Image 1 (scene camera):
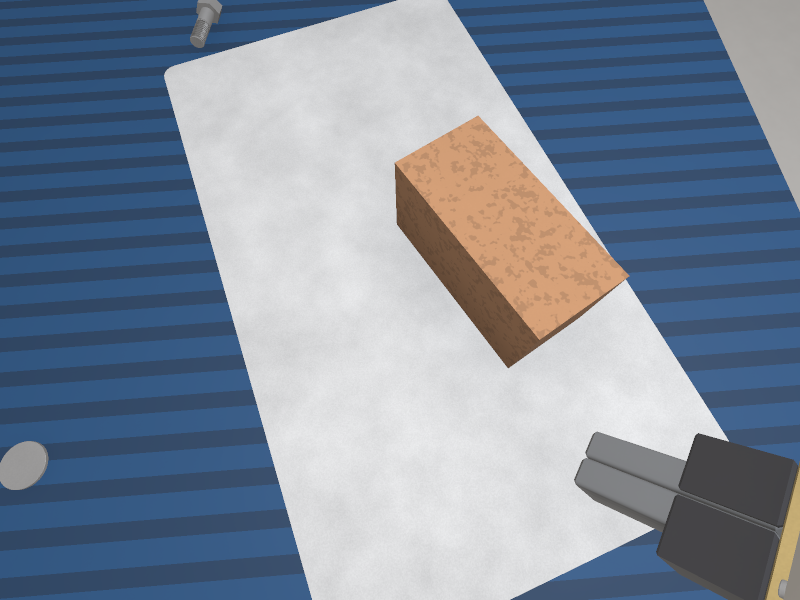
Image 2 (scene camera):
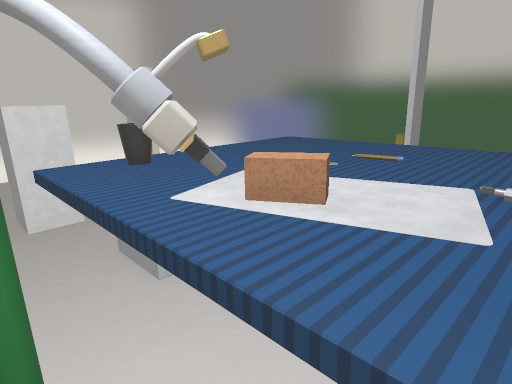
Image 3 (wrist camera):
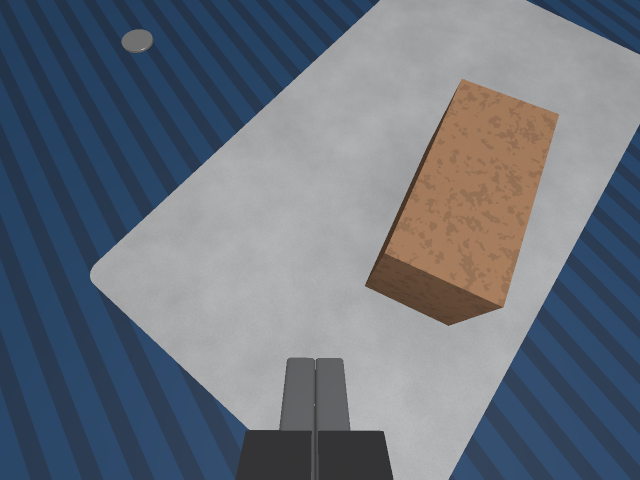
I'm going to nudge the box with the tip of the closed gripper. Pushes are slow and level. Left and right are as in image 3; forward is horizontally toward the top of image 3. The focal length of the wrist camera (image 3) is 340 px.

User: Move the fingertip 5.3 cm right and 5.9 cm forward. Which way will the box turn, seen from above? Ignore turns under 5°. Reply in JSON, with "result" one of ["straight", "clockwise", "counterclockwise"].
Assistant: {"result": "straight"}

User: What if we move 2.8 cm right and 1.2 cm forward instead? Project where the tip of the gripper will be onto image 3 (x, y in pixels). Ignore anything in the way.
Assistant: (374, 347)

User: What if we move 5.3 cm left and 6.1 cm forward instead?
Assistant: (213, 249)

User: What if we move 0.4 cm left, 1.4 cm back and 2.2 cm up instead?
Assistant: (304, 415)

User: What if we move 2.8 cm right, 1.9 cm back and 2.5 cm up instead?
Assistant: (389, 432)

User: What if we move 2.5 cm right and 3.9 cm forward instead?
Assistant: (364, 291)
